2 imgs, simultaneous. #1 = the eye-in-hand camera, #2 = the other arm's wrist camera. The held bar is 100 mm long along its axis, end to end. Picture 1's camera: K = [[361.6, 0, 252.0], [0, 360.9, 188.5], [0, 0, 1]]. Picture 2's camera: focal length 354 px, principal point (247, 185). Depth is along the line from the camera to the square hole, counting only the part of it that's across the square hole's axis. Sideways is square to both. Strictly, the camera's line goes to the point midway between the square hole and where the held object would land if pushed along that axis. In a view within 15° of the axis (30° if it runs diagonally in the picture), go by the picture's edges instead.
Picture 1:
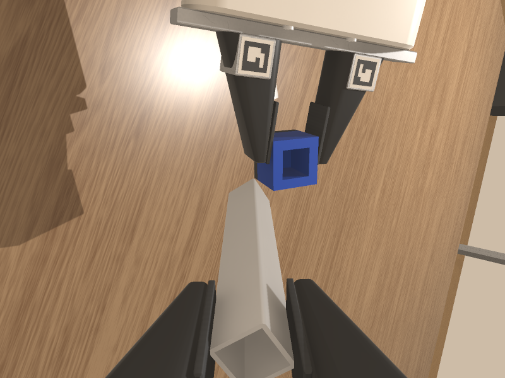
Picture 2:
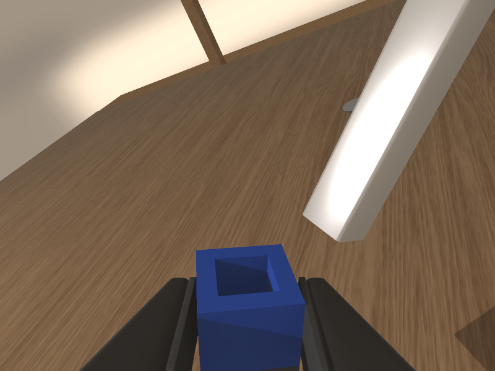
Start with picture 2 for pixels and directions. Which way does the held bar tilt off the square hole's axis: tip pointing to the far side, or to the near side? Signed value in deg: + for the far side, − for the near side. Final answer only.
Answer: -7.6

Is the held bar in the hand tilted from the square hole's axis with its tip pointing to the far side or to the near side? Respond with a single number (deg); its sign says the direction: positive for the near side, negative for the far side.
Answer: 7.6

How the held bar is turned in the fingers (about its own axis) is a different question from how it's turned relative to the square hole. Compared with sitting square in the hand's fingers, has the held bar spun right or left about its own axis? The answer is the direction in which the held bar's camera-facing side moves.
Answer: right

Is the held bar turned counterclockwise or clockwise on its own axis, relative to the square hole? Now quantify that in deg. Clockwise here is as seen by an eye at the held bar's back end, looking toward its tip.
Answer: counterclockwise, 31.0 deg

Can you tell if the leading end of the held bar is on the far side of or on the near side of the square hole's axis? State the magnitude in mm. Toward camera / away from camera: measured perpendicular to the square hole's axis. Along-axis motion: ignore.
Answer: far side, 20.1 mm

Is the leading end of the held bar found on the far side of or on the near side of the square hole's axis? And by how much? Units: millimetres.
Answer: far side, 20.1 mm

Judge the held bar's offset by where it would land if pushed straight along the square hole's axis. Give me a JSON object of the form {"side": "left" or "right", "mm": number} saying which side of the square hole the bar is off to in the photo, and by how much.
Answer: {"side": "right", "mm": 23.8}

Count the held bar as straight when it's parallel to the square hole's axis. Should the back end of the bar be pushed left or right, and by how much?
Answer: Left, 20.1°

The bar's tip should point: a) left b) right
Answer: b

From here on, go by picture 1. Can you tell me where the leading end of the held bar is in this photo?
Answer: (249, 197)

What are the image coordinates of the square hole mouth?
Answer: (296, 163)

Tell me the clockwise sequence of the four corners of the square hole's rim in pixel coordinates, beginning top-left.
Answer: (282, 150), (309, 147), (308, 176), (282, 180)

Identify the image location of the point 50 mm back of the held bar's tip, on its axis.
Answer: (250, 249)

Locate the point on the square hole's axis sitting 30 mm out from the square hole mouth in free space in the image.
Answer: (329, 179)

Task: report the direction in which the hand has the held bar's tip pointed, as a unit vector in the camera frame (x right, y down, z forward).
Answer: [-0.02, -0.34, 0.94]

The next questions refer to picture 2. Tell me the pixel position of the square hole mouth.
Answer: (245, 274)

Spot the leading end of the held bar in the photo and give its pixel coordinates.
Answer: (333, 226)

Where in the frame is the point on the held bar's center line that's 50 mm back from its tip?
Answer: (417, 65)

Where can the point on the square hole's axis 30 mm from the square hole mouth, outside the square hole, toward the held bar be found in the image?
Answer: (246, 169)

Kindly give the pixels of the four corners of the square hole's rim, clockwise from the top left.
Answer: (214, 259), (268, 255), (279, 290), (217, 296)

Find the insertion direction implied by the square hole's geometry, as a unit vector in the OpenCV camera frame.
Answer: [-0.01, 0.92, 0.40]

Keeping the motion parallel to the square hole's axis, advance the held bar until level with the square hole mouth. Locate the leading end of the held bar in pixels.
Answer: (331, 241)

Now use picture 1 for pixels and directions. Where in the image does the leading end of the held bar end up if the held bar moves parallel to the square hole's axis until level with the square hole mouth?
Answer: (245, 194)

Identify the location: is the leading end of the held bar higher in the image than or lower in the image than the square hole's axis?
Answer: lower

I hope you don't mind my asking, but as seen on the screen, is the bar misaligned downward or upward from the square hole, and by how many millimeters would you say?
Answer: Downward, 27.0 mm
